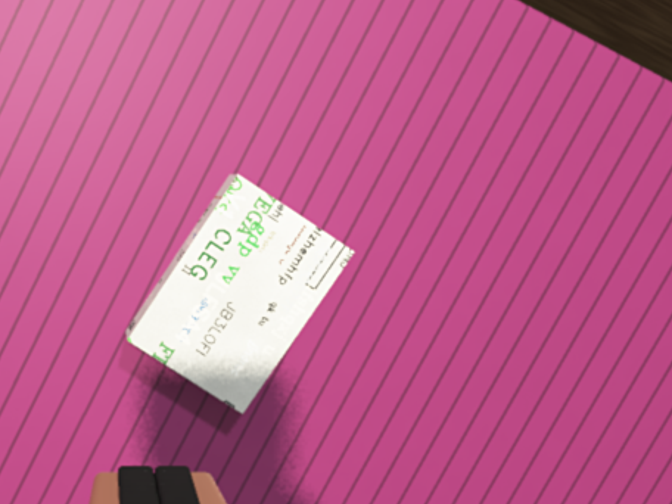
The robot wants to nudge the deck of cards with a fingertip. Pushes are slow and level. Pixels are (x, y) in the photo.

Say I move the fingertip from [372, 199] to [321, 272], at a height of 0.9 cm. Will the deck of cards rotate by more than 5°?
Yes
